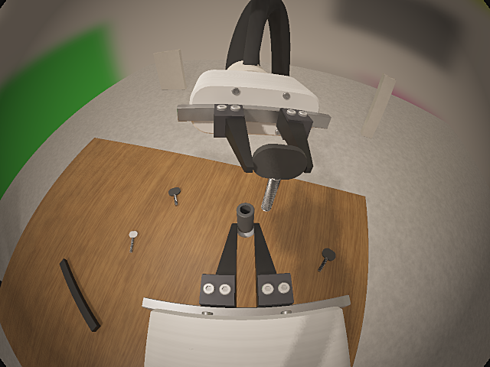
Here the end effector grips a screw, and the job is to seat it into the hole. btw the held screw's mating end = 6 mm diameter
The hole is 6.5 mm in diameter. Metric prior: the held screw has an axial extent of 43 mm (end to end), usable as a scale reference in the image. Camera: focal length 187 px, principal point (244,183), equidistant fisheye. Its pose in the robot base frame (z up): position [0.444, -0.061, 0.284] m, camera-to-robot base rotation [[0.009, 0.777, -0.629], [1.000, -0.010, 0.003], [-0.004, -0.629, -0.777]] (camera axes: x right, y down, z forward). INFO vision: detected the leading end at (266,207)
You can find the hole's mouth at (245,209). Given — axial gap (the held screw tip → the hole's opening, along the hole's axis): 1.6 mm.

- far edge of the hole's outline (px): (245,205)
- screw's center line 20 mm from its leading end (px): (273,183)
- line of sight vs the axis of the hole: 36 degrees
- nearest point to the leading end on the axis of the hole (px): (245,207)
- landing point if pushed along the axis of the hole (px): (265,209)
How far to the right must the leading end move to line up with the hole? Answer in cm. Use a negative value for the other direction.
-1.2
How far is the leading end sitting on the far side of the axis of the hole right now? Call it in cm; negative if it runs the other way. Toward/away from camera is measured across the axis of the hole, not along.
0.1
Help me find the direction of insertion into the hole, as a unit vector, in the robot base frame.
[0.09, 0.00, -1.00]
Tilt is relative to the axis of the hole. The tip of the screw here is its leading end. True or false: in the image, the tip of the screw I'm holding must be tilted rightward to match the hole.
True
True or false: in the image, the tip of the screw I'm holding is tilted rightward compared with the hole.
False
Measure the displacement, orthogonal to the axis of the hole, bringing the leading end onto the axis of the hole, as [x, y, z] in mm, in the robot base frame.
[-0.1, -11.9, 0.0]
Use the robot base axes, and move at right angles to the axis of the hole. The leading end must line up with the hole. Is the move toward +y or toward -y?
-y
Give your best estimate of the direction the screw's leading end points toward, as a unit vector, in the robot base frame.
[0.09, -0.11, -0.99]
